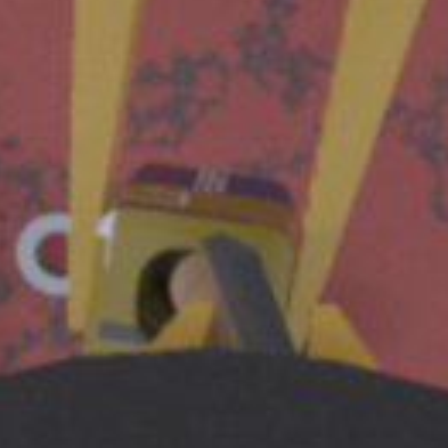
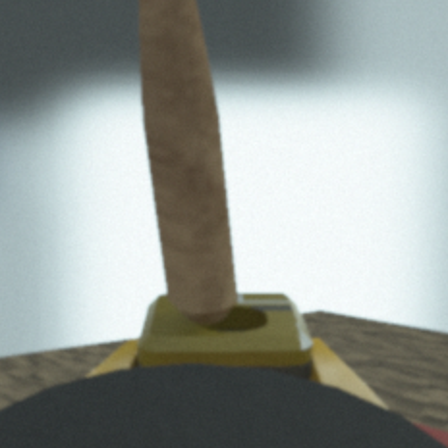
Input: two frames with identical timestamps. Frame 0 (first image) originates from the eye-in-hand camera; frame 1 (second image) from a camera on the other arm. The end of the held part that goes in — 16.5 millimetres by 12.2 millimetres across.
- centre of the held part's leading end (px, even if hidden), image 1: (211, 297)
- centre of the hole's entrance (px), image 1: (178, 301)
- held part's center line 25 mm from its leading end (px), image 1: (222, 311)
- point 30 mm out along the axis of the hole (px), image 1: (162, 352)
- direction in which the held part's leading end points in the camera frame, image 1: [-0.13, -0.08, 0.99]
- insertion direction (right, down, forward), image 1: [0.00, -0.25, 0.97]
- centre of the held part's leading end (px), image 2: (204, 313)
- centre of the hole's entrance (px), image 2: (231, 318)
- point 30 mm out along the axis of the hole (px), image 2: (231, 171)
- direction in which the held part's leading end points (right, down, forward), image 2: [0.09, 0.89, 0.45]
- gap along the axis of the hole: 1.6 mm
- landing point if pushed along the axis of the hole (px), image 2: (204, 321)
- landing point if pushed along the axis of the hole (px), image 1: (211, 294)
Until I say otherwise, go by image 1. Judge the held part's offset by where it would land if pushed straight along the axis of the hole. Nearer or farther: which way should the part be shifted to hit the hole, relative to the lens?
Farther
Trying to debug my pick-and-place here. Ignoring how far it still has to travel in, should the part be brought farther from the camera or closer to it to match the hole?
Farther
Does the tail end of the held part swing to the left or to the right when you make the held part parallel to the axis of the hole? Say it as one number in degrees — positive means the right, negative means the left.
-4
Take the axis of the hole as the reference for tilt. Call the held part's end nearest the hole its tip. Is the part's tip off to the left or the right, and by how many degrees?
The left, 4°
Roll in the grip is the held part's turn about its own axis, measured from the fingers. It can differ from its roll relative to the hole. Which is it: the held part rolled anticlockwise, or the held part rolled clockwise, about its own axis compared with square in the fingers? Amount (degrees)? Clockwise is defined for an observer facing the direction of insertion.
anticlockwise, 22°
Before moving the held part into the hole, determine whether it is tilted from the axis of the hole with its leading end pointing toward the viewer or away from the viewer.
away
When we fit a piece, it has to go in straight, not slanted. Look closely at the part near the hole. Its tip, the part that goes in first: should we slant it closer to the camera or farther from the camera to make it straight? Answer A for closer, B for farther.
A
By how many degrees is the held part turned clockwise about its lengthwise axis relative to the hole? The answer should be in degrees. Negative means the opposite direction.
-30
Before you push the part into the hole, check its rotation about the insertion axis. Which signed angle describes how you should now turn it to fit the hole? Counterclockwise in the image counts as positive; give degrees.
-30°
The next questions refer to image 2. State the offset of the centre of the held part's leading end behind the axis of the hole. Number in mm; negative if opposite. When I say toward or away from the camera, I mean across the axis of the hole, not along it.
-2.1
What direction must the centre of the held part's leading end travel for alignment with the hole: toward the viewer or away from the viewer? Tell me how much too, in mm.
away, 2.1 mm
